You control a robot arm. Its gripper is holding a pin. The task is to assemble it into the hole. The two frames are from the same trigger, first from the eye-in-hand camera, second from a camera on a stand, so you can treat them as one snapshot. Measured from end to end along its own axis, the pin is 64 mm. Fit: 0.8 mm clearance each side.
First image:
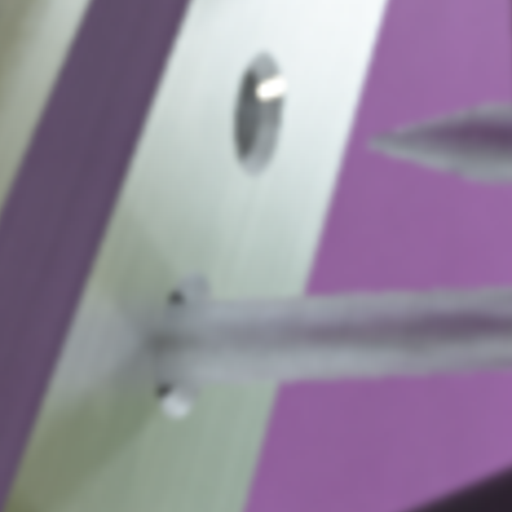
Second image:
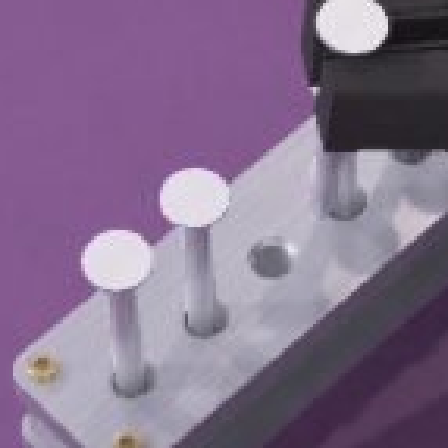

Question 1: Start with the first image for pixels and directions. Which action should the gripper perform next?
Tilt the pin's tail end 5° away from the viewer, pivoting on its tip. Shift the pin 3 mm toward the top of the picture and 8 mm away from the viewer. Then guide it straight in.
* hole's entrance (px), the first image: (259, 113)
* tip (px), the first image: (371, 142)
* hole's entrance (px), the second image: (273, 257)
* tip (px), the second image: (318, 223)
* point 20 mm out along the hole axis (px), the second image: (271, 202)
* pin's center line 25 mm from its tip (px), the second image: (330, 150)
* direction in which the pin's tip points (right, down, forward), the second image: [-0.05, 0.63, 0.77]
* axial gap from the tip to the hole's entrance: 11 mm
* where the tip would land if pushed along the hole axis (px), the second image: (318, 255)
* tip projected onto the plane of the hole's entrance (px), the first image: (212, 148)

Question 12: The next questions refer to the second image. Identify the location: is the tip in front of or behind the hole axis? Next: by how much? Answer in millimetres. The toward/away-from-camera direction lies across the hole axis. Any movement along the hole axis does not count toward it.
0 mm
